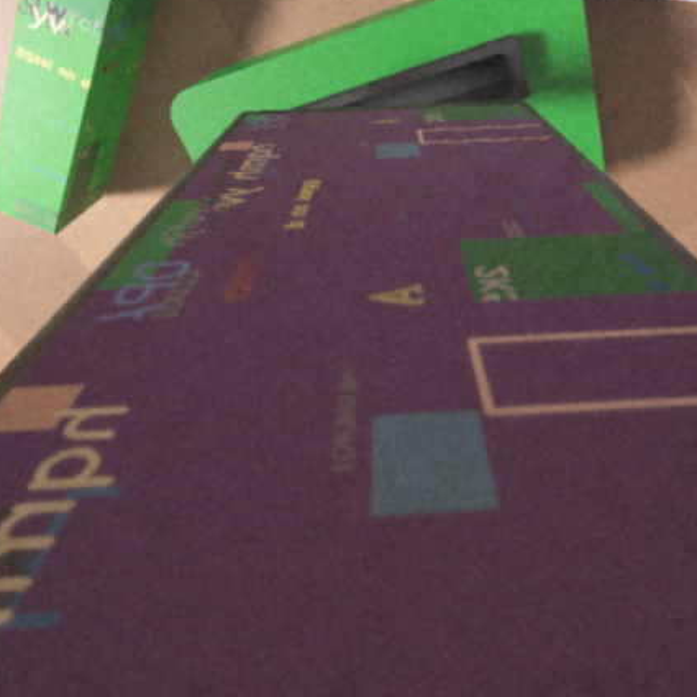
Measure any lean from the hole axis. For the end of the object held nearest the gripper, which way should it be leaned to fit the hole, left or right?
left
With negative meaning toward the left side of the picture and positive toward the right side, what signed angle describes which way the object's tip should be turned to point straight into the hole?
+2°
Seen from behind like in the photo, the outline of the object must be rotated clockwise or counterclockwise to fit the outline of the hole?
counterclockwise
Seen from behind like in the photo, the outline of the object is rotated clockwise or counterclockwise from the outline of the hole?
clockwise
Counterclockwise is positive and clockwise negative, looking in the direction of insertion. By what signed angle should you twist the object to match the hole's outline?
+16°
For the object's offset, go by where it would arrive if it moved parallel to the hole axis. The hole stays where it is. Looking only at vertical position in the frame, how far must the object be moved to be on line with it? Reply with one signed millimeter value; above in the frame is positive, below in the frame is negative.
-3 mm
